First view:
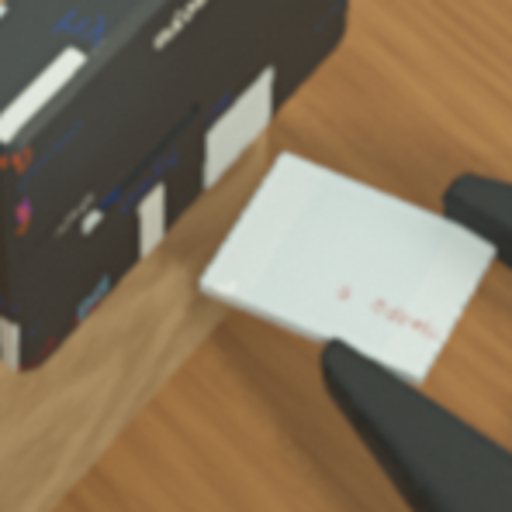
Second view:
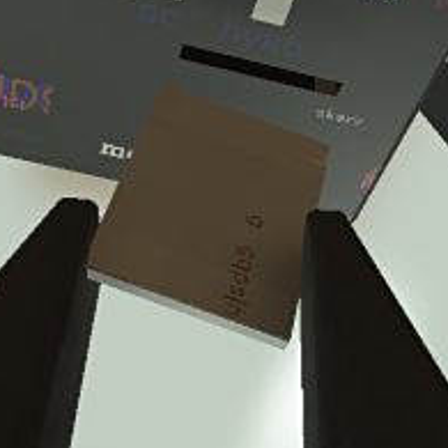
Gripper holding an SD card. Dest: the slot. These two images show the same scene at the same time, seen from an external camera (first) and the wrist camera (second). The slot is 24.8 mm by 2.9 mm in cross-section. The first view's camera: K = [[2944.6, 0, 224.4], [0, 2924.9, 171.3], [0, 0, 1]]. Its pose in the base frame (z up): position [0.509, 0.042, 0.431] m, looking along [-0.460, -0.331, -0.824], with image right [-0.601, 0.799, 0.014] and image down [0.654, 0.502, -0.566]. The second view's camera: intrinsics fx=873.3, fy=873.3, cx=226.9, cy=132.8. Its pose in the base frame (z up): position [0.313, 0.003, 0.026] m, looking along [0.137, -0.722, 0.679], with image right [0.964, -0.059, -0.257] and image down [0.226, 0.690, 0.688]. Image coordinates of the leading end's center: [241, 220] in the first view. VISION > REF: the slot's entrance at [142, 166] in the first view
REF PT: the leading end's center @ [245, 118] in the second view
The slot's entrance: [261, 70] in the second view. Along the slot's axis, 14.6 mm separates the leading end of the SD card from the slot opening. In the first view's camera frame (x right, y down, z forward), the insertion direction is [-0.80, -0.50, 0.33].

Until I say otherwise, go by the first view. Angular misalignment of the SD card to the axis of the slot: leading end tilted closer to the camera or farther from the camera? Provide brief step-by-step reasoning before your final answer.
If it were straight, the SD card would be seen about 71° from end-on
It's seen about 75° from end-on
Its tail end leans 75 - 71 = 4° farther from the camera, so its leading end points closer to the camera
Answer: Closer
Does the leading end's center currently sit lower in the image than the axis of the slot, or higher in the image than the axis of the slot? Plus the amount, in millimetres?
Higher, 0.9 mm
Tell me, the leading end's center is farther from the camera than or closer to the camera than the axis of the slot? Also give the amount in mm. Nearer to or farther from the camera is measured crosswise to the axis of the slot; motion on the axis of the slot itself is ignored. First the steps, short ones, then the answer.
The first view: leading end at [241, 220], slot at [142, 166]
The second view: leading end at [245, 118], slot at [261, 70]
Let g be the gap along the axis, d the offset away from the first view's camera, and s the offset downward in the first view
s ≈ -0.9 mm
In the first view it looks 15.0 mm out along the axis: 0.94 g + 0.35 d = 15.0
In the second view it looks 6.5 mm out along the axis: 0.64 g - 0.75 d - 0.19 s = 6.5
Solving: g = 14.5 mm, d = 3.9 mm
Answer: Farther, 3.9 mm
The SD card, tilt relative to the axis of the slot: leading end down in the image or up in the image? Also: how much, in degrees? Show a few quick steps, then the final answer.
Leading end at [241, 220]
30 mm back along its center line: [445, 307]
If it were straight, that would be at [426, 336]
The difference has a component of 35.1 px up in the image
At about 7.63 px/mm, that's 35.1 / 7.63 = 4.6 mm
Its tail end leans asin(4.6 / 30) = 9° that way, so its leading end points down in the image
Answer: Down, 9°
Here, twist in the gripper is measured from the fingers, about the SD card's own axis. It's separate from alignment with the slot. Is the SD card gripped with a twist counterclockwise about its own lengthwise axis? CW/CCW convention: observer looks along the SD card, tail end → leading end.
No
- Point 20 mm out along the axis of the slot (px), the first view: [262, 241]
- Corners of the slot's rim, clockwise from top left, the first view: [198, 100], [198, 113], [85, 233], [84, 221]
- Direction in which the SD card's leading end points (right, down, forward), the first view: [-0.89, -0.38, 0.27]
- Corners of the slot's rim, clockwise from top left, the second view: [183, 43], [343, 83], [336, 97], [178, 58]
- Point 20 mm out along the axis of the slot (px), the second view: [256, 166]
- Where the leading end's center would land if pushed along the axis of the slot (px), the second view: [249, 51]
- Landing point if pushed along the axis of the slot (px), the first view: [155, 165]
